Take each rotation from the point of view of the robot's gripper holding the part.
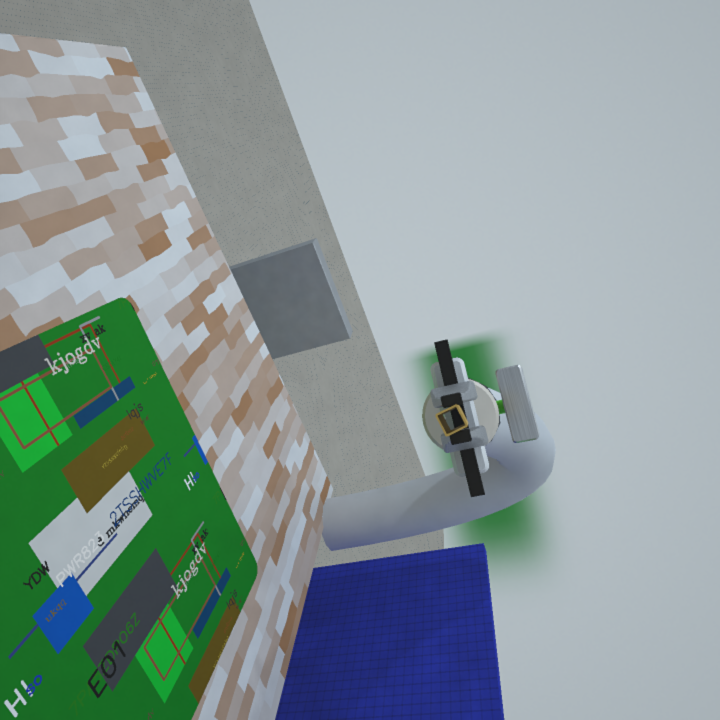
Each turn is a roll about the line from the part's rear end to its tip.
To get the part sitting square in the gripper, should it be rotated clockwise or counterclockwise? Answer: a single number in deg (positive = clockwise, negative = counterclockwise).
-13.9
